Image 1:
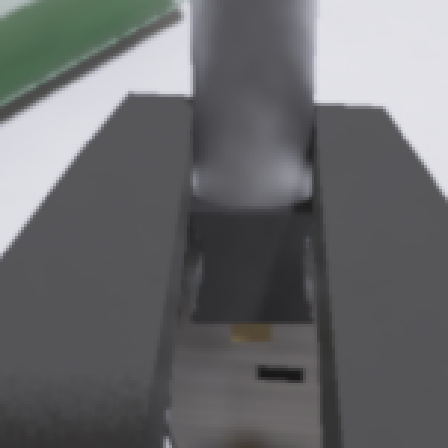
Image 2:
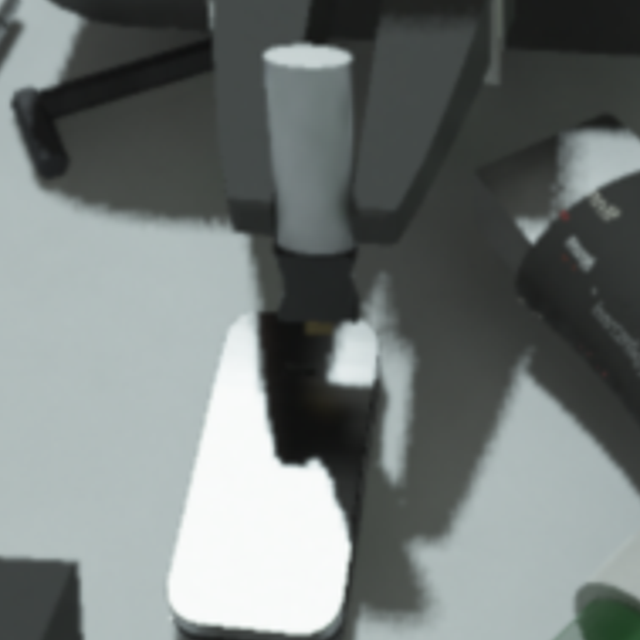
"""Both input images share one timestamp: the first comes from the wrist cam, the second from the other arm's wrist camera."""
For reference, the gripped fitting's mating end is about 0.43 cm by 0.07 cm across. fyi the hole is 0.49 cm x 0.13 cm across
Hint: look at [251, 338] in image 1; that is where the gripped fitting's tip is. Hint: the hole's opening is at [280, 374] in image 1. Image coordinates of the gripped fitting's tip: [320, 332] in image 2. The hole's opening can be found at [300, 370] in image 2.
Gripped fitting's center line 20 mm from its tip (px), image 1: [252, 196]
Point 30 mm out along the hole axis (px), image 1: [290, 159]
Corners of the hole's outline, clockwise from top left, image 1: [258, 367], [302, 370], [302, 381], [258, 378]
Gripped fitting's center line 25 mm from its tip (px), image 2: [315, 222]
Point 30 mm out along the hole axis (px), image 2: [287, 247]
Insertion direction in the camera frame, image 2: [0.04, 0.72, 0.69]
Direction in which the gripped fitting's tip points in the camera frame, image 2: [0.02, 0.75, 0.67]
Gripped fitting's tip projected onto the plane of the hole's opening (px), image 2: [322, 361]
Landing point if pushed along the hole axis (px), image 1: [249, 389]
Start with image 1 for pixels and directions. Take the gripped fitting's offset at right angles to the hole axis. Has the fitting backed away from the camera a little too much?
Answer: No
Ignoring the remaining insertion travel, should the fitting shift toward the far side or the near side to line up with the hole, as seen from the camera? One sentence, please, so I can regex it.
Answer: It should shift toward the far side.
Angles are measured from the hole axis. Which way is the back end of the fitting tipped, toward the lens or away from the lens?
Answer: Toward the lens
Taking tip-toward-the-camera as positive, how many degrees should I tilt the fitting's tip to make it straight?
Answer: 2 degrees
